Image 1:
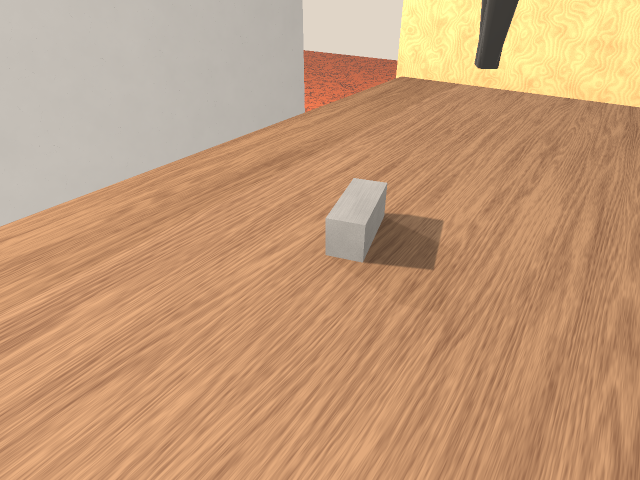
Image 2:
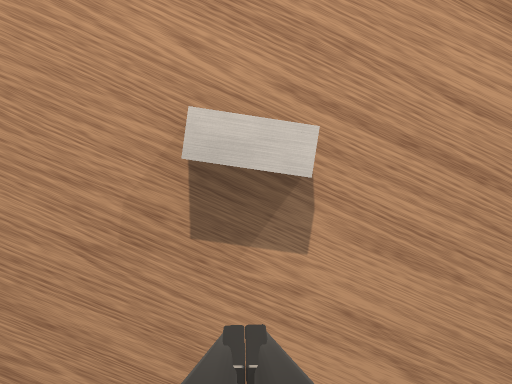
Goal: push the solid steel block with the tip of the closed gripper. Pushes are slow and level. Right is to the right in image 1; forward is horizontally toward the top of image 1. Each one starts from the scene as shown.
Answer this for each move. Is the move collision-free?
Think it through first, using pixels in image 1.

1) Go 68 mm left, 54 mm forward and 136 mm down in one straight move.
Path of the gripper's tip: [485, 66] to [353, 221]
Height above the table: 127 mm to -9 mm
After 115 mm, a finger hits the solid steel block at [375, 183].
Answer: No

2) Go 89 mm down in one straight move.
Path of the gripper's tip: [485, 66] to [458, 201]
Height above the table: 127 mm to 38 mm
Nothing is in the way.
Answer: Yes

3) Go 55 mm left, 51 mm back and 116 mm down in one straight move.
Path of the gripper's tip: [485, 66] to [386, 276]
Height above the table: 127 mm to 11 mm
Nothing is in the way.
Answer: Yes
